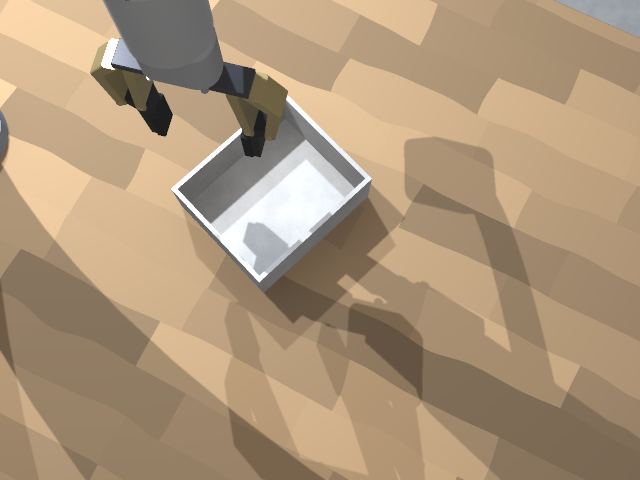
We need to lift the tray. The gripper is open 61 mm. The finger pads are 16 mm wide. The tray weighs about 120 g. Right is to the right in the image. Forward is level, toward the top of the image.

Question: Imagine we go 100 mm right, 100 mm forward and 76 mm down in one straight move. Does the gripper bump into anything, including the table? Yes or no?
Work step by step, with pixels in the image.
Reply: Path of the gripper's tip: (208, 134) to (338, 59)
Height above the table: 134 mm to 57 mm
Nothing is in the way.
Answer: No
